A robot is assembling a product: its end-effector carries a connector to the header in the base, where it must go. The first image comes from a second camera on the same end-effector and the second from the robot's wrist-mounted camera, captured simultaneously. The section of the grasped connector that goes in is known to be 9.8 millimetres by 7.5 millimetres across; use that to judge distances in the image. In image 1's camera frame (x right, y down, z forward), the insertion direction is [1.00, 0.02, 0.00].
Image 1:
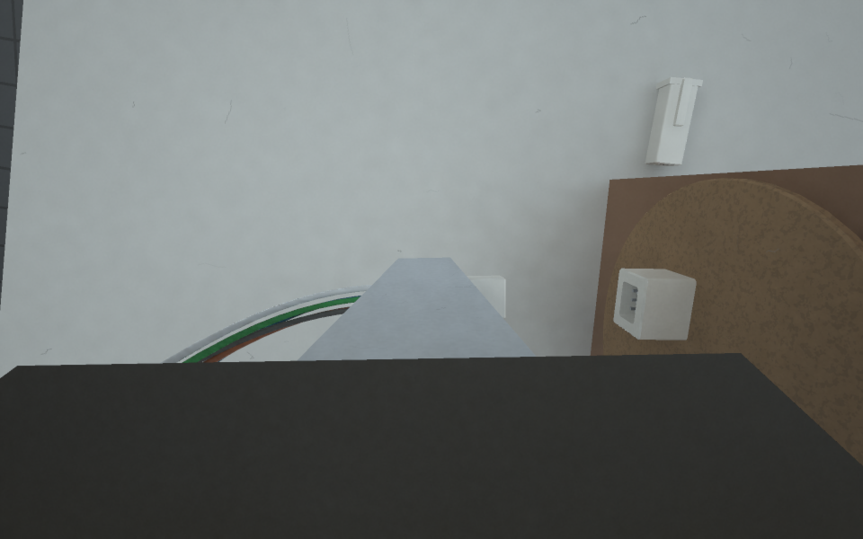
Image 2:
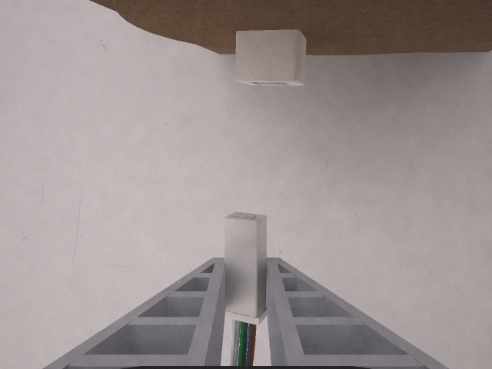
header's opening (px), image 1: [628, 302]
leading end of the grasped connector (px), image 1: [503, 296]
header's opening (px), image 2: [270, 83]
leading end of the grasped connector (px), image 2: [245, 216]
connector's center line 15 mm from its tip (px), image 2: [245, 269]
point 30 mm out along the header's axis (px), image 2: [265, 193]
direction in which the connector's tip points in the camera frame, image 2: [0.00, -0.99, -0.17]
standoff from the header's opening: 35 mm
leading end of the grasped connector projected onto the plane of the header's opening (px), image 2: [250, 81]
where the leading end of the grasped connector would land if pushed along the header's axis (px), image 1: [646, 298]
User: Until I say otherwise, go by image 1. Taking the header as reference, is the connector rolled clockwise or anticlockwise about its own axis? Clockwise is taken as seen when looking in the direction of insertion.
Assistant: anticlockwise
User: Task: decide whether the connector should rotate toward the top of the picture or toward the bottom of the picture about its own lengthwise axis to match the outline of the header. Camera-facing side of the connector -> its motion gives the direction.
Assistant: down
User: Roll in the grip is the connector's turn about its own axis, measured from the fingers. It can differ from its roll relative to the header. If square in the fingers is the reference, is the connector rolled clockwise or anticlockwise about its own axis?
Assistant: anticlockwise
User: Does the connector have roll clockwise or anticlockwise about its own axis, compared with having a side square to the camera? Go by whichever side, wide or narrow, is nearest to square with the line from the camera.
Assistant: clockwise
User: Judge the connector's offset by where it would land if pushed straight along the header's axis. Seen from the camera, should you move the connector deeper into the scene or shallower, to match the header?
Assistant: Deeper
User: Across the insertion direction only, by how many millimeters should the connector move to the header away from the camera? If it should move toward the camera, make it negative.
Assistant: +9 mm
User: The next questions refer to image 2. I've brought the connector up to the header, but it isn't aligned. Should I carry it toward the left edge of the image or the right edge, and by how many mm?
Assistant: The right edge, 5 mm
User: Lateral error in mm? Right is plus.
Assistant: -5 mm
